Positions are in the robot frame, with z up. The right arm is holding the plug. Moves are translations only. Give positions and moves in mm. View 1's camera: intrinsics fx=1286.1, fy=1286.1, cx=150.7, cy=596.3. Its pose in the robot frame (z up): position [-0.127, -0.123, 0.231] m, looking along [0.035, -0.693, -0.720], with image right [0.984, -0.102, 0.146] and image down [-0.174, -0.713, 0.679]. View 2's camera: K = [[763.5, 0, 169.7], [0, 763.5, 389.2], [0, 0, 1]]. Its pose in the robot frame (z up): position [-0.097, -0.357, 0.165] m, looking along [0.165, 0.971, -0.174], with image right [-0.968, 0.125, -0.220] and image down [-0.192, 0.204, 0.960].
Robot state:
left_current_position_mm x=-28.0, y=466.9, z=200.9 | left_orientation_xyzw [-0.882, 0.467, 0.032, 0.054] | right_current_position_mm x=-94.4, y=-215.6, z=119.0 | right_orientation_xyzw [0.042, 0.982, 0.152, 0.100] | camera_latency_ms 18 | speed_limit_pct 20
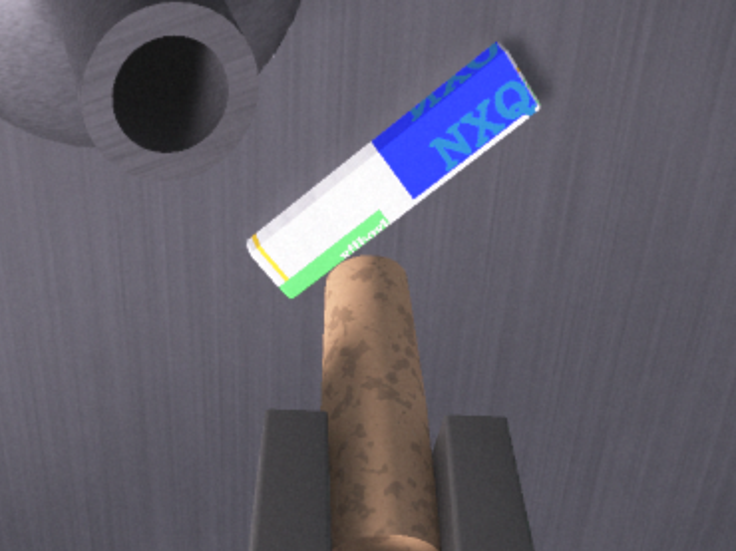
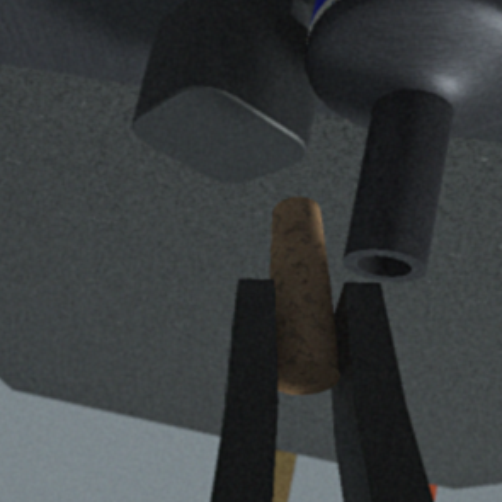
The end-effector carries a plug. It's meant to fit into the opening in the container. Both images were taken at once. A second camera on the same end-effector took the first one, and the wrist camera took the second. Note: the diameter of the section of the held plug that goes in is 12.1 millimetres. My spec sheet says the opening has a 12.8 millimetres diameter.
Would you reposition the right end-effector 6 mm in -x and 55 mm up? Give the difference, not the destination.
x=-6.0, y=0.0, z=55.0

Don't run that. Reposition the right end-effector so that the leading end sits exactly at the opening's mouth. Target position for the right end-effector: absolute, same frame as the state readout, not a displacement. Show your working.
Now at x=-94.4, y=-215.6, z=119.0
Move by x=-21.6, y=26.0, z=-1.9
x: -94.4 - 21.6 = -116.0
y: -215.6 + 26.0 = -189.6
z: 119.0 - 1.9 = 117.1
Answer: x=-116.0, y=-189.6, z=117.1
